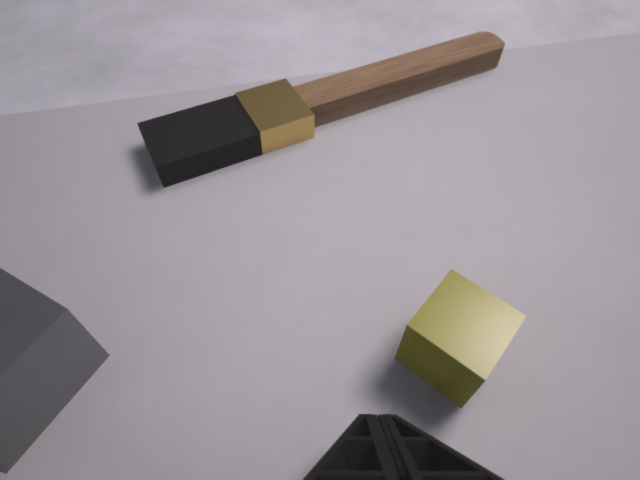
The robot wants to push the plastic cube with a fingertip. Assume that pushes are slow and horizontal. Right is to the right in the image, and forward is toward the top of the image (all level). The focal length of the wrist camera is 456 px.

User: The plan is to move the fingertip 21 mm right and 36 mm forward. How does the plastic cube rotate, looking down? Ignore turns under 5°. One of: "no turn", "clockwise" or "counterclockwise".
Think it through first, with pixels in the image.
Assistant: The push goes from (377, 435) to (434, 313).
In the image, it goes mostly up.
The center of mass is at (456, 338).
The push's line passes left of the center of mass.
Pushing up, left of the center of mass, turns it clockwise.
Answer: clockwise
